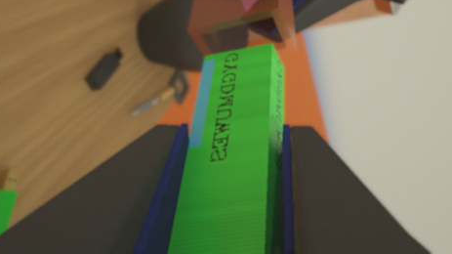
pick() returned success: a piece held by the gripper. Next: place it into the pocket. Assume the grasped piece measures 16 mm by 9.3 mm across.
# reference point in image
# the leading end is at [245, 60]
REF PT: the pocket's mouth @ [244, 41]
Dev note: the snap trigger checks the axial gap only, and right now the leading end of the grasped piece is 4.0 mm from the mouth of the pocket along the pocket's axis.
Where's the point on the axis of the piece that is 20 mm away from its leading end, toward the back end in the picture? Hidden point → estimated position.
[237, 140]
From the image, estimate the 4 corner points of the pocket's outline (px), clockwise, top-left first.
[200, 35], [272, 16], [286, 47], [218, 64]
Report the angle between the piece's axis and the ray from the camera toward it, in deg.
52
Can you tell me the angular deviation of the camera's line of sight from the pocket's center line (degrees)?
45
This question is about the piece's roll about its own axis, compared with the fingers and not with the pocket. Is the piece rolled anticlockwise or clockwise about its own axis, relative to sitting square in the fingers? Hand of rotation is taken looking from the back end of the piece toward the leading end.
anticlockwise
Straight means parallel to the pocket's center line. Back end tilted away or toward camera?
away
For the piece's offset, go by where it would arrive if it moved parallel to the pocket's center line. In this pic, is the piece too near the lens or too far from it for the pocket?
Too far
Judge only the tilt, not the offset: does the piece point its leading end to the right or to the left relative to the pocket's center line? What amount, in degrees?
3° right
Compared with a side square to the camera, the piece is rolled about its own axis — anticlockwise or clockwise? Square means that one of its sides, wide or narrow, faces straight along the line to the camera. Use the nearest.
anticlockwise
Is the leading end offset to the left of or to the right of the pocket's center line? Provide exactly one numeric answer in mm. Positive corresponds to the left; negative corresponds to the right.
0
